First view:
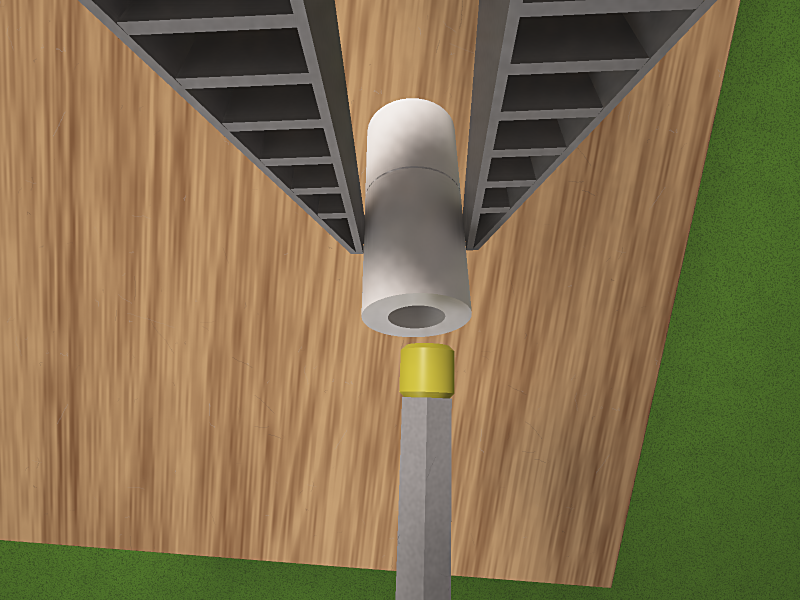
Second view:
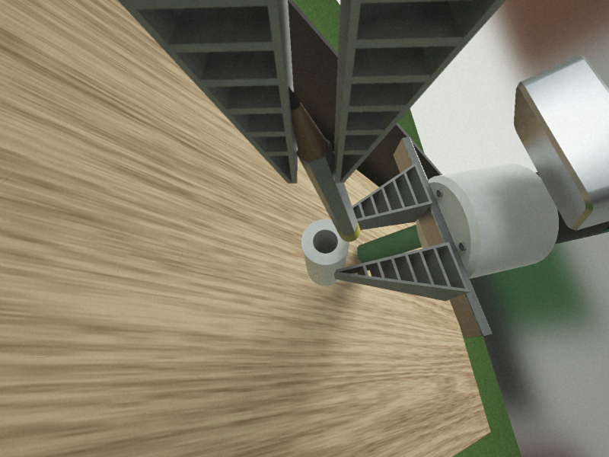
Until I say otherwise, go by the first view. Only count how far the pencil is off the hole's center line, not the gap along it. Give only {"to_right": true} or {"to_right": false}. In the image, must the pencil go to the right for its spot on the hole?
{"to_right": false}
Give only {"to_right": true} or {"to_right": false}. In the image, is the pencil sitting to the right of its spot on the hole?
{"to_right": true}
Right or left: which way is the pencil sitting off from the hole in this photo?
right
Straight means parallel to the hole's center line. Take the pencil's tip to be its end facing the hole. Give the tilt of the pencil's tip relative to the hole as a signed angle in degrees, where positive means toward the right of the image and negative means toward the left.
+3°
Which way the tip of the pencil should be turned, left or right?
It should be turned to the left.
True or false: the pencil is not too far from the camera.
True
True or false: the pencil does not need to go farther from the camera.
False
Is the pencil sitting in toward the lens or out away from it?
in
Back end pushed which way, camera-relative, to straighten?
Toward the camera.
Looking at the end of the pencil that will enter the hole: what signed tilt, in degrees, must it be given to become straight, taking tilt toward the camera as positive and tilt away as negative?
-12°
